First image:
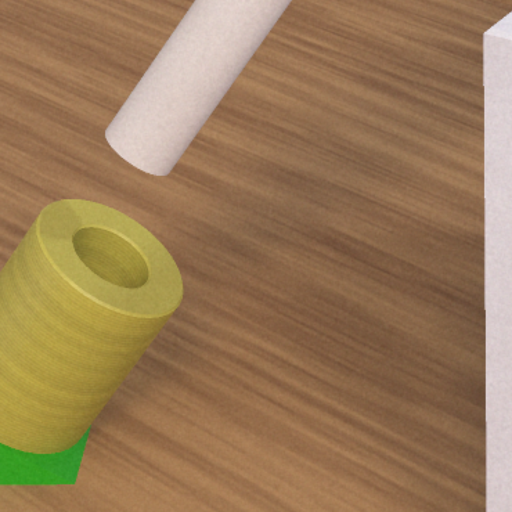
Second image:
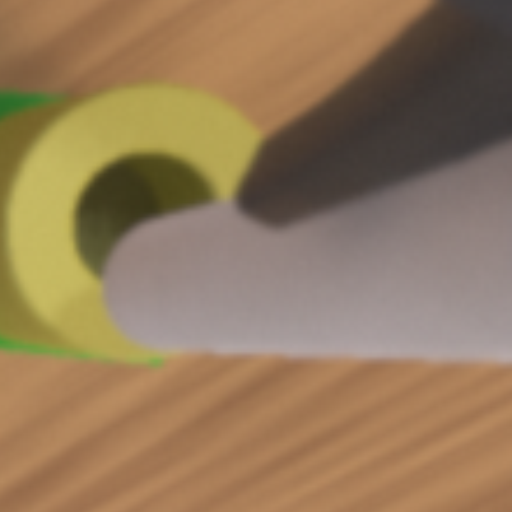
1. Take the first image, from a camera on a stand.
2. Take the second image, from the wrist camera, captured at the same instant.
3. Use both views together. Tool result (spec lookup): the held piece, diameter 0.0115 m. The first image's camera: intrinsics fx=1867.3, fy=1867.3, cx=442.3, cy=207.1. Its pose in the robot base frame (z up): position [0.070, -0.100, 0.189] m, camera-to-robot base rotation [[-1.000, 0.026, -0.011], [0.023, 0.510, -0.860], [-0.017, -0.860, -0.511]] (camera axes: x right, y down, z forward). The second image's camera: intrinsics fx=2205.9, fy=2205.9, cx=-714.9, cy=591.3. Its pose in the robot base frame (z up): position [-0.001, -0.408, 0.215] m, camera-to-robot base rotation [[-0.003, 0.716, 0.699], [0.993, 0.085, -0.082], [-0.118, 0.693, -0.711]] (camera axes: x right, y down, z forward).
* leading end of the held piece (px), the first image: [137, 151]
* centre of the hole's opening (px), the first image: [112, 255]
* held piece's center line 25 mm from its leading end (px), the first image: [227, 22]
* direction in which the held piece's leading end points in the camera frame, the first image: [-0.58, 0.75, 0.31]
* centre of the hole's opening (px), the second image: [145, 222]
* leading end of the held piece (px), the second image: [172, 284]
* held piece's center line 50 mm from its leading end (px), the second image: [321, 266]
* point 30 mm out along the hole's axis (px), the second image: [259, 217]
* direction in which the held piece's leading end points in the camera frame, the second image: [0.20, -0.11, 0.97]
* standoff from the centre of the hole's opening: 17.3 mm
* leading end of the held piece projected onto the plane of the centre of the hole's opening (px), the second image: [113, 281]
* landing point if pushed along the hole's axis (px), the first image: [82, 231]
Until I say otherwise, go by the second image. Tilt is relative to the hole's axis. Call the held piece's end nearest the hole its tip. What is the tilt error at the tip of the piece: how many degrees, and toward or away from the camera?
7° away from the camera
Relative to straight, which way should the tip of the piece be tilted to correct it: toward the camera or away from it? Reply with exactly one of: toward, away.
toward
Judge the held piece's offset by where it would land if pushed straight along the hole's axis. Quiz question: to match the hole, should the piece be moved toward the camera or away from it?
Away from it
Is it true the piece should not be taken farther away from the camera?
No
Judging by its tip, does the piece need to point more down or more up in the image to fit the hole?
up
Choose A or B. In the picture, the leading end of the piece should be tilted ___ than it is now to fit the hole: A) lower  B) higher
B
